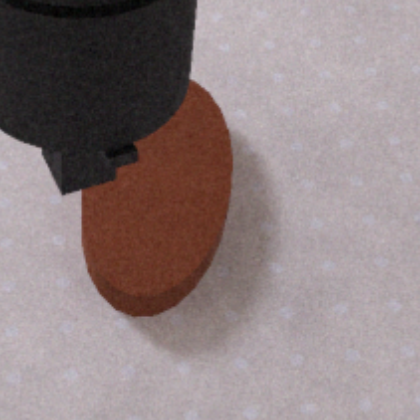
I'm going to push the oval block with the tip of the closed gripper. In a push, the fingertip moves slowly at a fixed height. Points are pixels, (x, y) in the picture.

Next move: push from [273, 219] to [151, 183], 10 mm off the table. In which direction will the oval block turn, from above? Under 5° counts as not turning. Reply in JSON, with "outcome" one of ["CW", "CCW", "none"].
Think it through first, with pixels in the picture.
In the picture, it goes mostly left.
The center of mass is at [157, 188].
The push's line passes through the center of mass.
Pushing left, through the center of mass, slides it with almost no turn.
Answer: {"outcome": "none"}
